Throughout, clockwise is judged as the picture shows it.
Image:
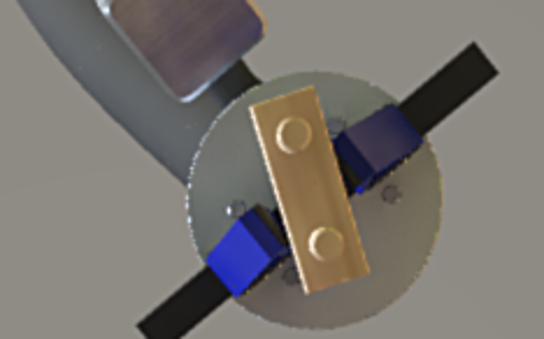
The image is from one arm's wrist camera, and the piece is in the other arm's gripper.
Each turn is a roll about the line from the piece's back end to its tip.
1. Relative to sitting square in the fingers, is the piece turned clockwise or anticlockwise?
Clockwise

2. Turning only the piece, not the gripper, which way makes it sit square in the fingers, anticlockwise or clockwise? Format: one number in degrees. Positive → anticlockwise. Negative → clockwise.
22
